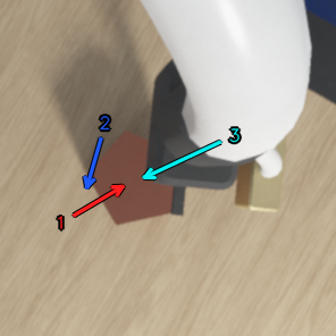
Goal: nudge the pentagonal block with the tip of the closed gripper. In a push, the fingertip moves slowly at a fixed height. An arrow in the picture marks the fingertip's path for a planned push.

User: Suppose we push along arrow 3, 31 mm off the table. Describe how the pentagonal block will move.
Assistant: It slides along with almost no turn.

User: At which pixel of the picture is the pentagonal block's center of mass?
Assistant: (134, 179)
